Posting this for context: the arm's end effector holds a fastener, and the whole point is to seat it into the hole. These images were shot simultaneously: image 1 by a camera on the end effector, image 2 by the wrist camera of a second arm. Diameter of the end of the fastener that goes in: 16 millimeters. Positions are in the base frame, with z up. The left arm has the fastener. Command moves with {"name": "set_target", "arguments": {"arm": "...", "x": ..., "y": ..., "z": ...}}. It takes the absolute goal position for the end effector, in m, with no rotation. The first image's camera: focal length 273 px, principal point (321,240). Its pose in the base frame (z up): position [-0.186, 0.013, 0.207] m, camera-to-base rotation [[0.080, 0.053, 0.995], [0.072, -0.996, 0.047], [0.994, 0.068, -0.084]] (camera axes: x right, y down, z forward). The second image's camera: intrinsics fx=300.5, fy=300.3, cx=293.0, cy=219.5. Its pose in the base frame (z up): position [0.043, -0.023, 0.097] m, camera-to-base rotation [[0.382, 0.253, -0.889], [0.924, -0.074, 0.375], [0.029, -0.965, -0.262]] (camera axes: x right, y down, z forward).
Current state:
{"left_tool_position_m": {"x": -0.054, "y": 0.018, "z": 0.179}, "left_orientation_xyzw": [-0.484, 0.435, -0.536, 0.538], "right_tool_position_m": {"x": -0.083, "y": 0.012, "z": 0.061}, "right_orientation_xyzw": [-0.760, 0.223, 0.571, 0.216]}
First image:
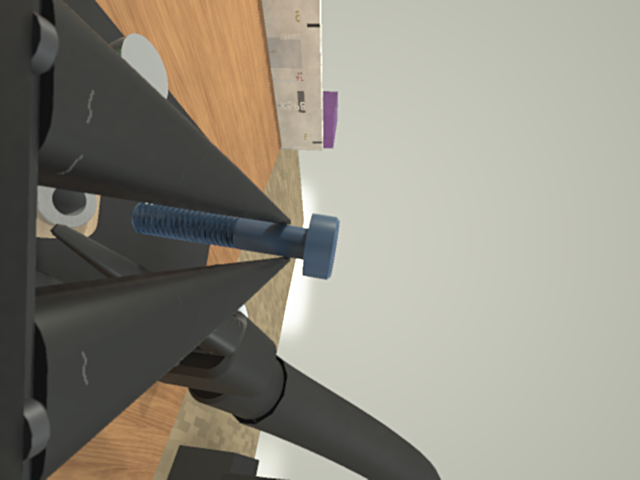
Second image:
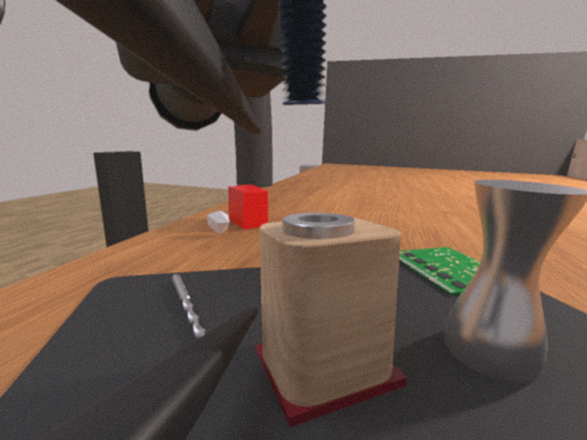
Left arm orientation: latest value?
[-0.484, 0.435, -0.536, 0.538]
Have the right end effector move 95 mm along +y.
{"name": "set_target", "arguments": {"arm": "right", "x": -0.083, "y": 0.107, "z": 0.061}}
